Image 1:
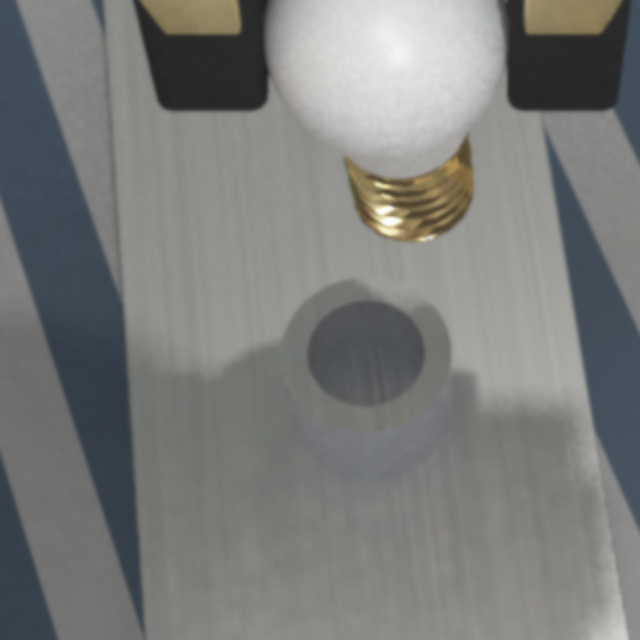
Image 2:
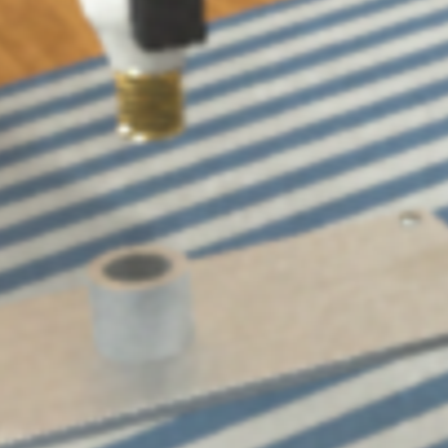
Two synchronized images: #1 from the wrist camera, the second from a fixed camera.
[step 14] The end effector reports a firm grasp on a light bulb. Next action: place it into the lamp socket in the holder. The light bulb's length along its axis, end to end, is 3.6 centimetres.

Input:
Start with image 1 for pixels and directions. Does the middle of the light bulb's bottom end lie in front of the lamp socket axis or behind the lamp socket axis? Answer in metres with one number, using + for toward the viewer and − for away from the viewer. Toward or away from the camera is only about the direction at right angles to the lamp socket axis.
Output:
-0.0037
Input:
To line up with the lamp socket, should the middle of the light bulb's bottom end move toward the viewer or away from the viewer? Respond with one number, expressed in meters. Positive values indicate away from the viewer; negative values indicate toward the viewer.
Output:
-0.0037
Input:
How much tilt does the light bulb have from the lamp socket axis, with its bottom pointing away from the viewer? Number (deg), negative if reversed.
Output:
-3.2
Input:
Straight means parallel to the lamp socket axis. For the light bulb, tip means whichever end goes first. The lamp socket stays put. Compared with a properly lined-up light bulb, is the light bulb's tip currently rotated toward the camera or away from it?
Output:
The tip is rotated 3.2° toward the camera.
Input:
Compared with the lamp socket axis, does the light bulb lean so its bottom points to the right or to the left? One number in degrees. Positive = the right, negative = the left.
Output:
+4.1
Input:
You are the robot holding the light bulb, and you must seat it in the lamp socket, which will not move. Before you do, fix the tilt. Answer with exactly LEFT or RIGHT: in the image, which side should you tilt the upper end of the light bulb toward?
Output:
RIGHT
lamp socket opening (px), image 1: (366, 352)
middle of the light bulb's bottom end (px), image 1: (414, 193)
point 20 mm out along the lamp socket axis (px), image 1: (358, 267)
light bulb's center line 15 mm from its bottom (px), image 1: (398, 103)
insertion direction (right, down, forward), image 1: [0.00, 0.42, 0.91]
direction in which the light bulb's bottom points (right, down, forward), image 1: [0.08, 0.46, 0.88]
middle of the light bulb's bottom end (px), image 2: (152, 131)
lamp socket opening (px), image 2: (137, 267)
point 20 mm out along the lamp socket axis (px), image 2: (126, 164)
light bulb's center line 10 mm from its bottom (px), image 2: (148, 75)
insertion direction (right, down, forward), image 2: [0.09, 0.88, 0.47]
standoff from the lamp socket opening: 0.0277 m
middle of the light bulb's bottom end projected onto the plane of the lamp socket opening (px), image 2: (166, 276)
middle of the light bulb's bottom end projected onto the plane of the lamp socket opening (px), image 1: (418, 319)
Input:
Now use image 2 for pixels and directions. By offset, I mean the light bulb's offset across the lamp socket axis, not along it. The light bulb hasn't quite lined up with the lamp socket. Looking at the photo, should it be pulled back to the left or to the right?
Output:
It should be pulled back to the left.
